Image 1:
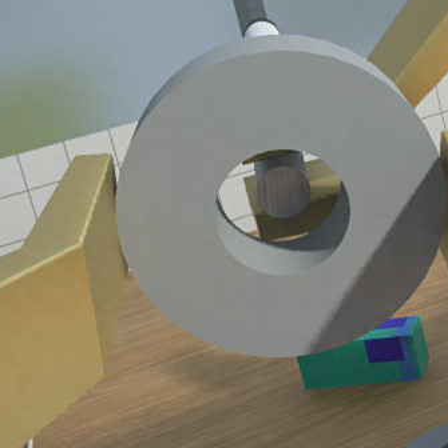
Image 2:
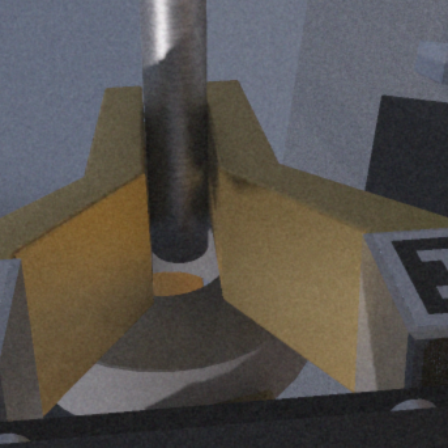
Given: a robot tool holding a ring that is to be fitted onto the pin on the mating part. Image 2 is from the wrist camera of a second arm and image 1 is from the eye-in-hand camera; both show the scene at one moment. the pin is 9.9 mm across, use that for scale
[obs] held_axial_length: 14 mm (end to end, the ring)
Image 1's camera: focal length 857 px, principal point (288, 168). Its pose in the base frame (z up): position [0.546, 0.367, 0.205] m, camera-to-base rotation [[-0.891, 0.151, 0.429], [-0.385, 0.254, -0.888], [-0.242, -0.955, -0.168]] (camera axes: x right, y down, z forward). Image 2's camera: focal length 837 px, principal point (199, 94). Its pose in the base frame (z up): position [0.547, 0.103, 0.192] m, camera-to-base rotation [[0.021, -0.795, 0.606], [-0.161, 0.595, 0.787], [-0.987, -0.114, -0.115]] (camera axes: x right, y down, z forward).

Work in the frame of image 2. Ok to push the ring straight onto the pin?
Yes. It's lined up and straight, so slide it straight on.

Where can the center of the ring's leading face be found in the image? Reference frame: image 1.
(278, 184)

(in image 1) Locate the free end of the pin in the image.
(283, 192)

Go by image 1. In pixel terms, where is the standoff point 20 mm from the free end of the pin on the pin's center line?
(289, 237)

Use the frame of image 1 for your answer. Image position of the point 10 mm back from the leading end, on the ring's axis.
(281, 205)

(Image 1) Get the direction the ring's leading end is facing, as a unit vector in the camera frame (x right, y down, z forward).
[-0.06, -0.33, 0.94]

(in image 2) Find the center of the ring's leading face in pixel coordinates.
(165, 252)

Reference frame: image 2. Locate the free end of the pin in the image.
(179, 244)

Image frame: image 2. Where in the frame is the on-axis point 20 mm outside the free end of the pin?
(182, 330)

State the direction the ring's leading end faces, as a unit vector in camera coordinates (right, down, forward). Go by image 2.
[-0.02, -0.88, -0.48]

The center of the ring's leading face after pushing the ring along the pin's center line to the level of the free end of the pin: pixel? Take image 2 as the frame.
(165, 243)

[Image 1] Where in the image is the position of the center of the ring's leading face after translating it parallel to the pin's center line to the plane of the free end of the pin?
(278, 180)
